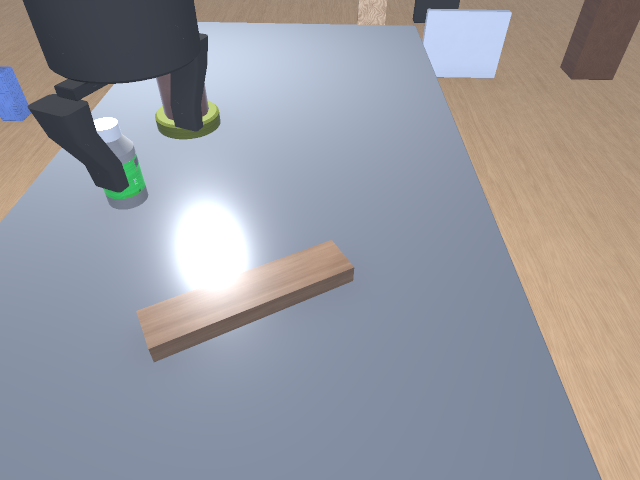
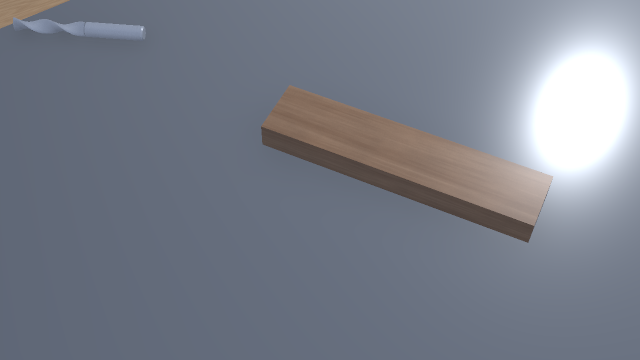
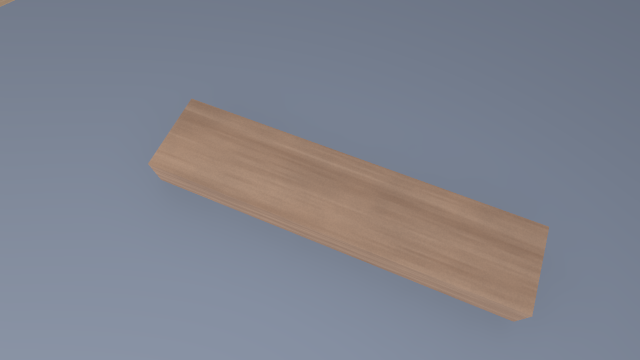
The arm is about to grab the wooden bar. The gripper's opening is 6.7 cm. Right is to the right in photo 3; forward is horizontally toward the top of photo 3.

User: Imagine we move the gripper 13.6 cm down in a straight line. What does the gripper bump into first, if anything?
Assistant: Nothing
